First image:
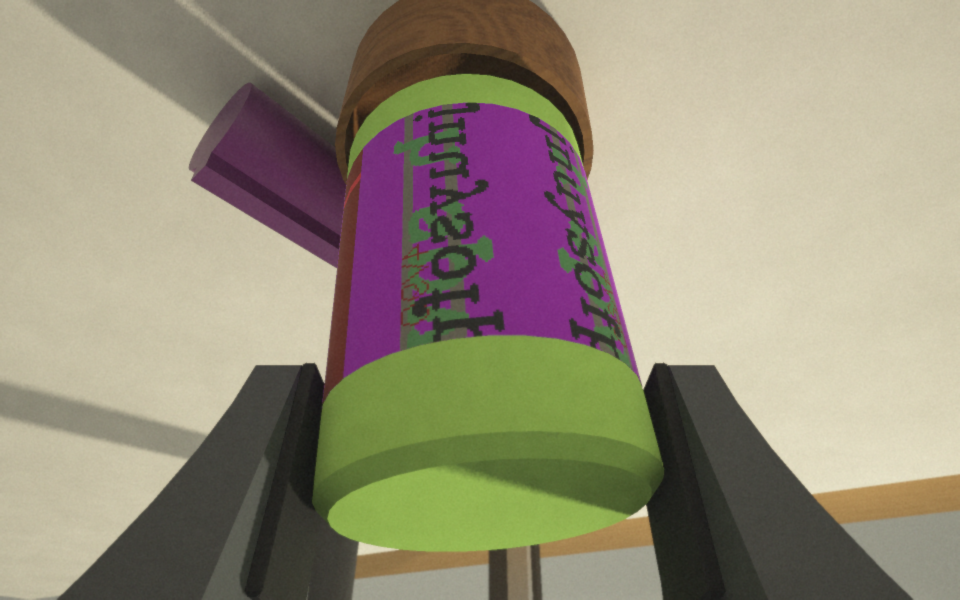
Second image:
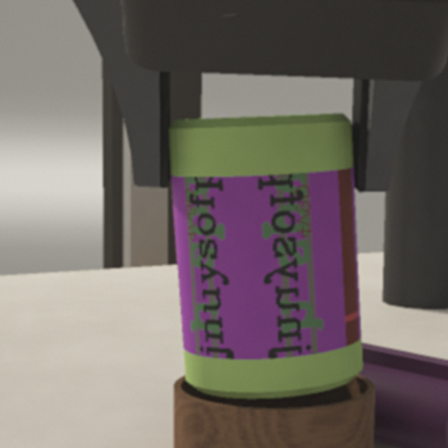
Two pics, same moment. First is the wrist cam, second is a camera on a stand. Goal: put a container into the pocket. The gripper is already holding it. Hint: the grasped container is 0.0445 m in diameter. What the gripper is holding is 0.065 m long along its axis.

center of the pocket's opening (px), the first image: [465, 165]
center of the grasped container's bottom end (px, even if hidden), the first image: [464, 171]
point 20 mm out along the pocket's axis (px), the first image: [462, 240]
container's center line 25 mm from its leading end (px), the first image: [472, 270]
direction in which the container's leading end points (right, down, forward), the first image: [-0.07, -0.81, 0.59]
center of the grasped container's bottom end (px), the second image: [275, 378]
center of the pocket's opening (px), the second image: [275, 384]
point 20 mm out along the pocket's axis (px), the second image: [276, 306]
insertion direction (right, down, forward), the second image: [-0.03, 0.99, 0.15]
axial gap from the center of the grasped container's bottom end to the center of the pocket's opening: 2 mm
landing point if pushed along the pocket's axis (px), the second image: [275, 384]
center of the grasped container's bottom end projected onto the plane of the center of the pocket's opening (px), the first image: [465, 166]
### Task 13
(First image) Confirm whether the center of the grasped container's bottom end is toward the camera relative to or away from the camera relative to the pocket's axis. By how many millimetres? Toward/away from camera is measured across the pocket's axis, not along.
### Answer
0 mm
